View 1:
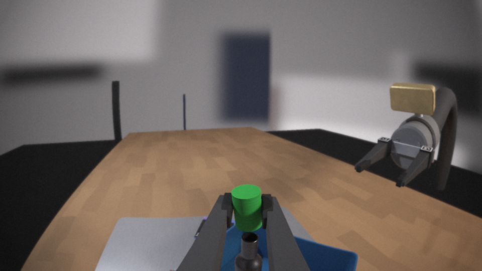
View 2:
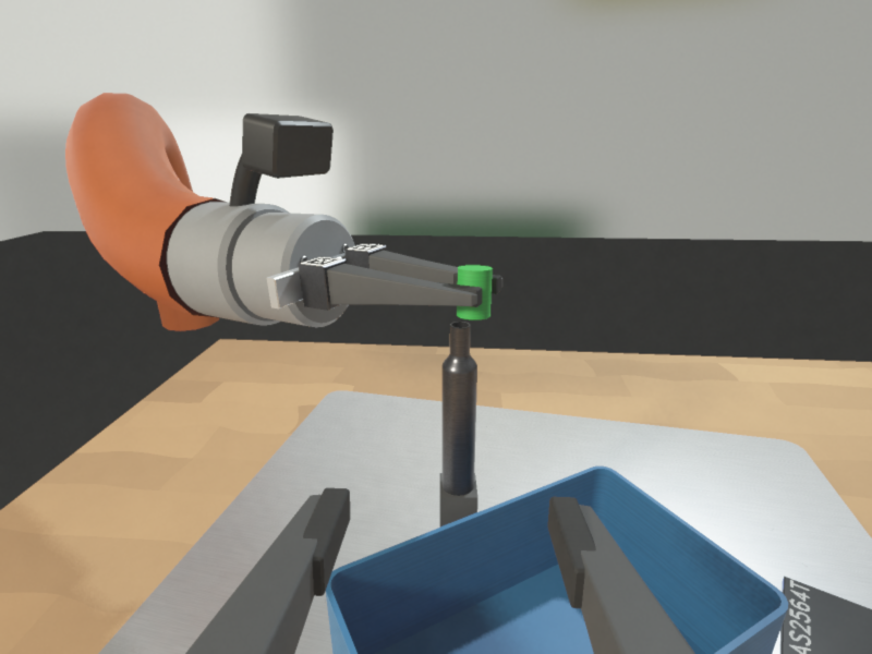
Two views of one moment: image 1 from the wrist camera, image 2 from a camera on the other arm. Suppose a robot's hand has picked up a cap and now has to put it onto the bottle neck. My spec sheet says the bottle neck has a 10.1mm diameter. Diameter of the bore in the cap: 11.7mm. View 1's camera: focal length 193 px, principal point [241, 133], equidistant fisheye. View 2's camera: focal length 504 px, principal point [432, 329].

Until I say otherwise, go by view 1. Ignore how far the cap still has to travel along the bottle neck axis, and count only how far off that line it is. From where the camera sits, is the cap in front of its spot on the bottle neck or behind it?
behind
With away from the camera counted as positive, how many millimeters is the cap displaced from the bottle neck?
6.5 mm
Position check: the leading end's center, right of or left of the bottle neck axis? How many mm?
Left, 1.2 mm
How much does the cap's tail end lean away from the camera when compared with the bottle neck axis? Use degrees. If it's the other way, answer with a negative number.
-2
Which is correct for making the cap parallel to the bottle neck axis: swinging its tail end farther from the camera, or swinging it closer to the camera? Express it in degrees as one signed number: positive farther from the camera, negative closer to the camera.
2
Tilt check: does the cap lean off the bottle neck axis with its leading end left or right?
Right
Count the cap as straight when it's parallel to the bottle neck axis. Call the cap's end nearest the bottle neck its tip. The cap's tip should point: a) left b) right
a
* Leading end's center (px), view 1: [248, 223]
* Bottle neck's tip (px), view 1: [250, 237]
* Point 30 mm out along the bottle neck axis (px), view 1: [252, 193]
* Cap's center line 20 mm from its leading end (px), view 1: [246, 196]
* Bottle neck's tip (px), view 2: [460, 324]
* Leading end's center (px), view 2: [473, 315]
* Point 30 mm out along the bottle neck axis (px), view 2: [461, 264]
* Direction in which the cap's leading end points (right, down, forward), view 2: [-0.01, 0.96, 0.27]
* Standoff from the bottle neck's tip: 5.4 mm
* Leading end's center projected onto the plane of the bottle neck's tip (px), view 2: [473, 326]
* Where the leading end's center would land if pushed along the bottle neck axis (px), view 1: [248, 230]
